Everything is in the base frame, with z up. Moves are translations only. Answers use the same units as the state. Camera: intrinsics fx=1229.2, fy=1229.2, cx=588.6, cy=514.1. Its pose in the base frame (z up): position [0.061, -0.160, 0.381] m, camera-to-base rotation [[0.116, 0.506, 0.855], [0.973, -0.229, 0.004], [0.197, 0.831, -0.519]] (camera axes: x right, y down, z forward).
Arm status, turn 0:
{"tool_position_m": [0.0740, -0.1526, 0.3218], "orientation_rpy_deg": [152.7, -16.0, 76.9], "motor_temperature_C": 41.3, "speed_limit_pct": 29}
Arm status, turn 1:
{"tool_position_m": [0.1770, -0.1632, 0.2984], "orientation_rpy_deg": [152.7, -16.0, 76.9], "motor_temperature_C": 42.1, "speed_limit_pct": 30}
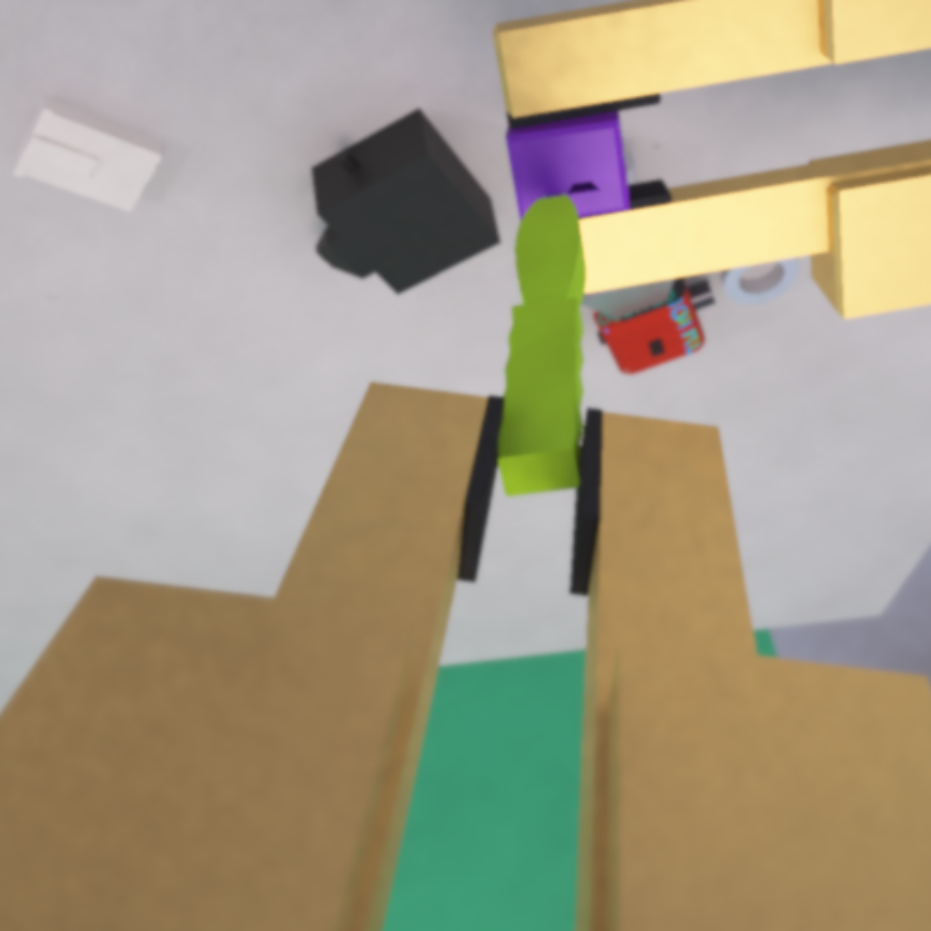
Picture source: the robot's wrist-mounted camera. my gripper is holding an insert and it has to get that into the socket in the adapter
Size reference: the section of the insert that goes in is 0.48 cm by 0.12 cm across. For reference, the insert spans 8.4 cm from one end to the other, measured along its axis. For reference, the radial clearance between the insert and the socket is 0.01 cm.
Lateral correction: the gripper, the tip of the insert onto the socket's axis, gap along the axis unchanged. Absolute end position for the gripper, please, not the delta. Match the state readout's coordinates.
[0.1768, -0.1586, 0.2990]
